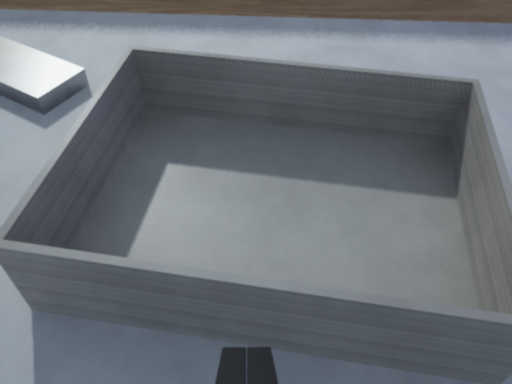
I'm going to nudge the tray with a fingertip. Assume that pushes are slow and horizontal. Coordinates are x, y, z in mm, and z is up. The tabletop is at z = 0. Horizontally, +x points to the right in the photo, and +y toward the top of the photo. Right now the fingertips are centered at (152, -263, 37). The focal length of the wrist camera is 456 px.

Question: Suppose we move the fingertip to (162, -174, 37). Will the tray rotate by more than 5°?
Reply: No

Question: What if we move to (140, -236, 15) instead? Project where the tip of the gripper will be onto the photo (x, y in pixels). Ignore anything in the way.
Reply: (218, 325)

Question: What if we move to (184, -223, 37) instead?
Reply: (324, 271)

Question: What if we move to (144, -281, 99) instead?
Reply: (207, 333)

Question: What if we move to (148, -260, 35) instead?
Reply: (234, 359)
